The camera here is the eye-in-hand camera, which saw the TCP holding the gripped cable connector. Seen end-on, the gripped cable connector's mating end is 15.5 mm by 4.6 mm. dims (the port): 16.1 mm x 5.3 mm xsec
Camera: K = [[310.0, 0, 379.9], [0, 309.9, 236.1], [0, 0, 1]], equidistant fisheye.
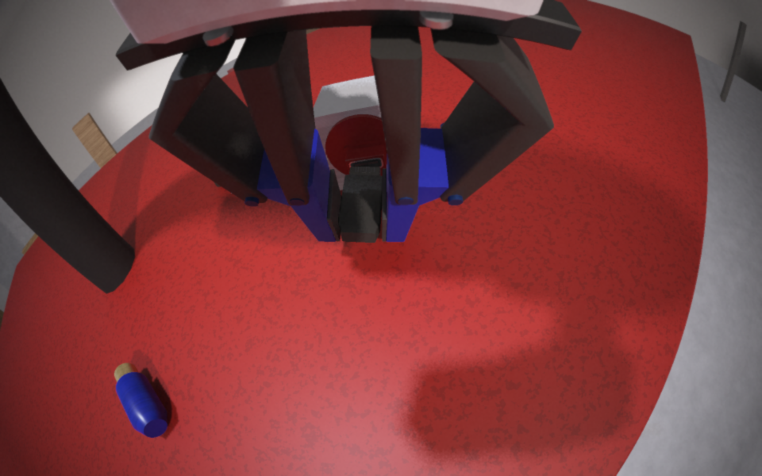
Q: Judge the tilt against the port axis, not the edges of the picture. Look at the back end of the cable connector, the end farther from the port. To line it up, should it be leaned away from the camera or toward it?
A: Toward it
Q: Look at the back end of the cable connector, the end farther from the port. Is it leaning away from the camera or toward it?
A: Away
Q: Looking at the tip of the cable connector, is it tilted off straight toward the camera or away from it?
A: Toward
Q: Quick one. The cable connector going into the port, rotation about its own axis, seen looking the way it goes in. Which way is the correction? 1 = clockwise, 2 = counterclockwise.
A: 2
